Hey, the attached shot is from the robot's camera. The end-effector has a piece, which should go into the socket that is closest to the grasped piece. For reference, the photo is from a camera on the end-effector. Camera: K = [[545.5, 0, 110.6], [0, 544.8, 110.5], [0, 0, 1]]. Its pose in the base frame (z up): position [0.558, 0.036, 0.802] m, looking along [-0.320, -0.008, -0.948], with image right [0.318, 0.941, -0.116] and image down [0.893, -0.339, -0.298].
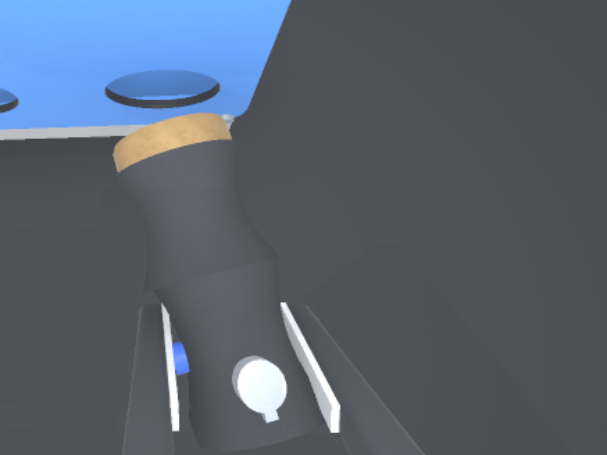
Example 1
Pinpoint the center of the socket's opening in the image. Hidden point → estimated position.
(161, 91)
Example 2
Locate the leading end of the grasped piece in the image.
(168, 135)
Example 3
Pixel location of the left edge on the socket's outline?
(104, 93)
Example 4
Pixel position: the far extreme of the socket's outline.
(162, 108)
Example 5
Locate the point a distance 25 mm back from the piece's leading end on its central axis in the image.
(199, 239)
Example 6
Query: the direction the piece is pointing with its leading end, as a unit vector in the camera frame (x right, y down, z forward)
[-0.25, -0.91, 0.32]
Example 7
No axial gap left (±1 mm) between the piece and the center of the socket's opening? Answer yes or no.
No
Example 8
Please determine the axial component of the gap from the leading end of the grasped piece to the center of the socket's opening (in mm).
10.9
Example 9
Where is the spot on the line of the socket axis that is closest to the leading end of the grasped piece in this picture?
(163, 134)
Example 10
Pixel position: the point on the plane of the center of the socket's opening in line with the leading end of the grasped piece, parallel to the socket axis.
(166, 91)
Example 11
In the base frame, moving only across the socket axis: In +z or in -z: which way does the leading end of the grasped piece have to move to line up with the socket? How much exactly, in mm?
0.6 mm +z
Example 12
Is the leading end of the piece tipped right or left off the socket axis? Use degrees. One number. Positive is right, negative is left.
-14
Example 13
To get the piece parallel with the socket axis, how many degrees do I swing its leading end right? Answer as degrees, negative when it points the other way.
14
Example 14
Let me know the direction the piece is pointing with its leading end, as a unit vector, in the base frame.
[-1.00, 0.07, 0.00]
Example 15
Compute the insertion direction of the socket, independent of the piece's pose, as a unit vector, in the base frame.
[-0.95, 0.32, 0.00]
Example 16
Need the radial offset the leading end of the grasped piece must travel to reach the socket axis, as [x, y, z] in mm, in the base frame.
[-0.3, -1.0, 0.6]
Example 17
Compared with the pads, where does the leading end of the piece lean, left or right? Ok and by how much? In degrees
14 degrees left
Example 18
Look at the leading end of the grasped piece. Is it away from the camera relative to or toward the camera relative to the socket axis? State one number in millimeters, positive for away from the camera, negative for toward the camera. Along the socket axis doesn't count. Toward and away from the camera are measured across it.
0.6
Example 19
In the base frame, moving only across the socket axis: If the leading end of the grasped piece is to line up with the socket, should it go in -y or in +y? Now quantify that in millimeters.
1.0 mm -y
